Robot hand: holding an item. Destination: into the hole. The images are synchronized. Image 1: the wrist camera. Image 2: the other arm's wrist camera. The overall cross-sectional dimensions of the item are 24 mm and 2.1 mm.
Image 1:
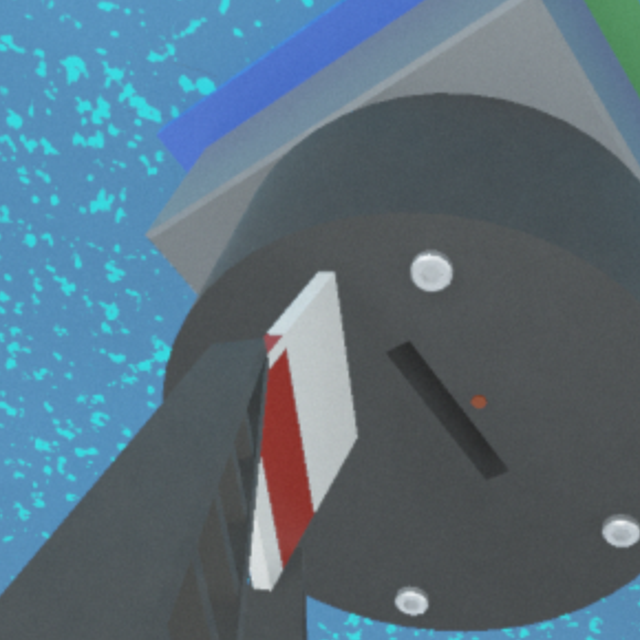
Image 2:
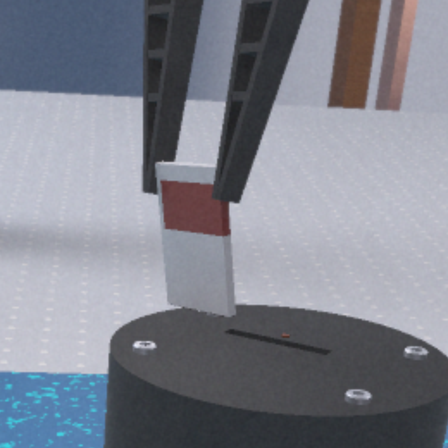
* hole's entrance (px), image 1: (449, 413)
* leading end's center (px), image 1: (339, 357)
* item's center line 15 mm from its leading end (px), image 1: (299, 415)
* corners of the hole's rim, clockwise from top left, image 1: (385, 352), (409, 340), (510, 471), (486, 480)
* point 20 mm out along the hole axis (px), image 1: (433, 515)
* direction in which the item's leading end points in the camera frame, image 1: [0.31, -0.47, 0.83]
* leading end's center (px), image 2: (200, 309)
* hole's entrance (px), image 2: (277, 341)
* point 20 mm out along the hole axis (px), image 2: (288, 253)
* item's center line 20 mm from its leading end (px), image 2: (193, 220)
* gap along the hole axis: 5.1 mm
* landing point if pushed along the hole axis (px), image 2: (198, 331)
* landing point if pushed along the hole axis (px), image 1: (346, 335)
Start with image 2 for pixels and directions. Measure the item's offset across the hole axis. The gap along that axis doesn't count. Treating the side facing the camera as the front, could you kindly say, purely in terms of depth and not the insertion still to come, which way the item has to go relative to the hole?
Toward the front
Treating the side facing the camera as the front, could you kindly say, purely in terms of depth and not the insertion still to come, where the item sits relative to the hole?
Behind it
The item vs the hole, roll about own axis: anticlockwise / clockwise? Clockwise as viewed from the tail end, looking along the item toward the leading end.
clockwise
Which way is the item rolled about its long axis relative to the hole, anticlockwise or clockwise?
clockwise
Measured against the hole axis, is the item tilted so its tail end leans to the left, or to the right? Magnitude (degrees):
10° left
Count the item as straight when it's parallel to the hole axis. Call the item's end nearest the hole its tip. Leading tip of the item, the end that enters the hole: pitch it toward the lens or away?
Away
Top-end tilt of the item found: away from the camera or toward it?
The top end is tilted 2° away from the camera.
